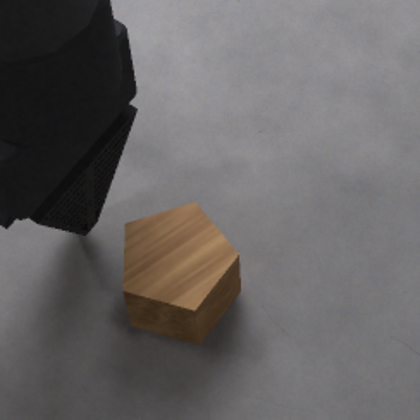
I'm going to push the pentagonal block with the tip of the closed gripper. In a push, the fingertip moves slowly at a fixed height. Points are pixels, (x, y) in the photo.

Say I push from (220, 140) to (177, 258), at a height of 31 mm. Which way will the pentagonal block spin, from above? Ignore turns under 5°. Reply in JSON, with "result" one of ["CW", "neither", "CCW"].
{"result": "neither"}
